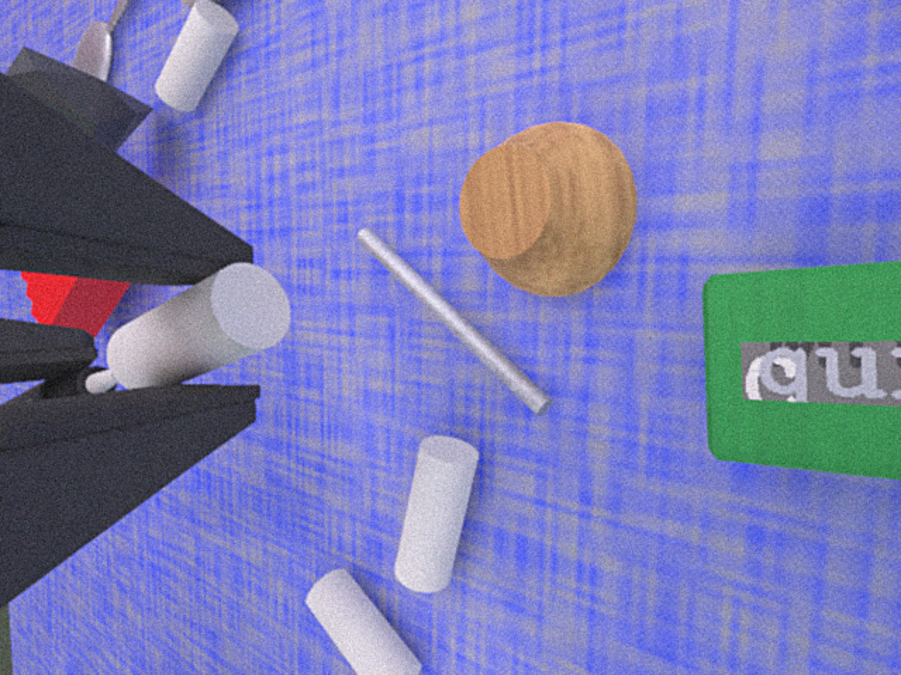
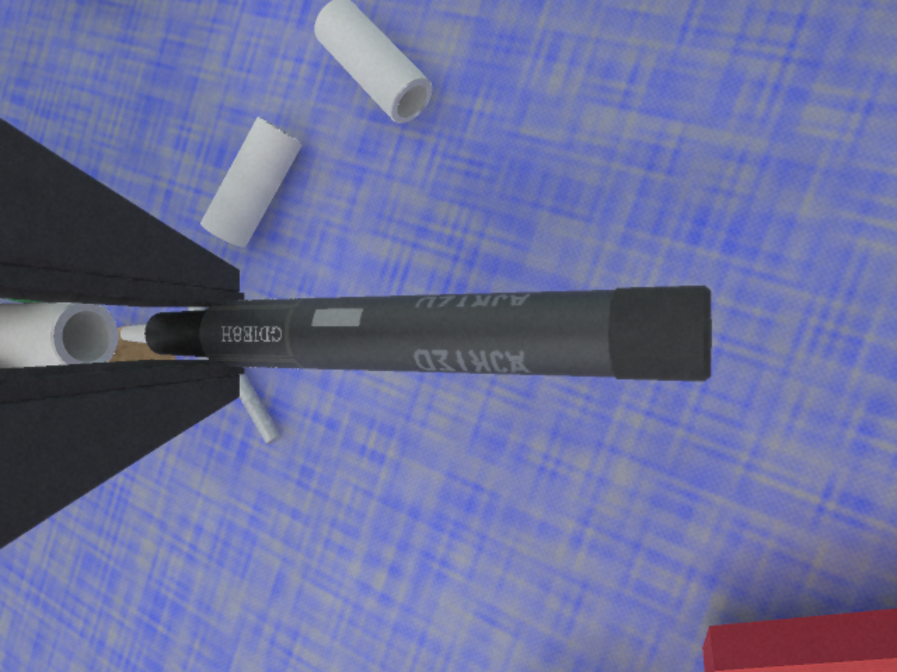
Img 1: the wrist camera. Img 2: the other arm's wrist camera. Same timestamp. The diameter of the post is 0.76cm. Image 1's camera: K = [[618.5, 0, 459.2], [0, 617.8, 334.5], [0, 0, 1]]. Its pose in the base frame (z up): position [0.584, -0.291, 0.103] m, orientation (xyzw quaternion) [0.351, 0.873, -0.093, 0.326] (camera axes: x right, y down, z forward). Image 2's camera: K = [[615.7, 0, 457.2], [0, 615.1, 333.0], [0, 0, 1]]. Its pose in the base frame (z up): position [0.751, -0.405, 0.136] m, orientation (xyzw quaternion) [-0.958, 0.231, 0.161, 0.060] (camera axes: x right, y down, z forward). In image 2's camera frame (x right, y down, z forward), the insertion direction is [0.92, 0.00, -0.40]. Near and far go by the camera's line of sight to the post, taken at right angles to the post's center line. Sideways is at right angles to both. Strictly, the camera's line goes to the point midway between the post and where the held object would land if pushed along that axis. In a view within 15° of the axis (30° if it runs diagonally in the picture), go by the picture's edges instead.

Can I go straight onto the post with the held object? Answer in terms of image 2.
Yes. It's lined up and straight, so slide it straight on.
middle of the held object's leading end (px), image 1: (145, 358)
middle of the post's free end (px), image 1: (117, 374)
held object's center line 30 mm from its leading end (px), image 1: (249, 307)
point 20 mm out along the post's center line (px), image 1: (175, 346)
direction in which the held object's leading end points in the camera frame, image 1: [-0.78, 0.26, 0.58]
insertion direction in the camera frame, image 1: [-0.77, 0.26, 0.58]
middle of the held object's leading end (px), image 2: (87, 336)
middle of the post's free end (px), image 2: (126, 333)
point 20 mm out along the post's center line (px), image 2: (47, 333)
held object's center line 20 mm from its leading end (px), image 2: (14, 336)
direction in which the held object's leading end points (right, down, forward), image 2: [0.92, 0.00, -0.40]
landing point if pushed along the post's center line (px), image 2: (127, 336)
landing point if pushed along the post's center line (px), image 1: (118, 371)
